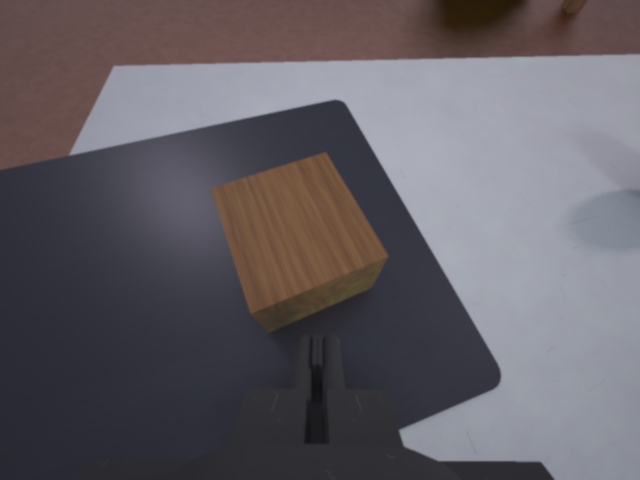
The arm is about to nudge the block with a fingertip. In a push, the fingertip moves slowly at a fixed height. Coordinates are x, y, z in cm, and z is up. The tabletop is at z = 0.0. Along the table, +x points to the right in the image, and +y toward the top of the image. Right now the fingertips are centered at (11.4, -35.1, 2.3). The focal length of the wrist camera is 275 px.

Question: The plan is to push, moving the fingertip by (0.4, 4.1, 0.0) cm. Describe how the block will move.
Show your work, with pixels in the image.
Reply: The push goes from (317, 349) to (326, 260).
In the image, it goes mostly up.
The center of mass is at (297, 241).
The push's line passes right of the center of mass.
Pushing up, right of the center of mass, turns it counterclockwise.
Answer: It slides, and turns counterclockwise by about 10° (seen from above).

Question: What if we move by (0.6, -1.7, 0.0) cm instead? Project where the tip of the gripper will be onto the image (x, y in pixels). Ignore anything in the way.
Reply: (333, 397)
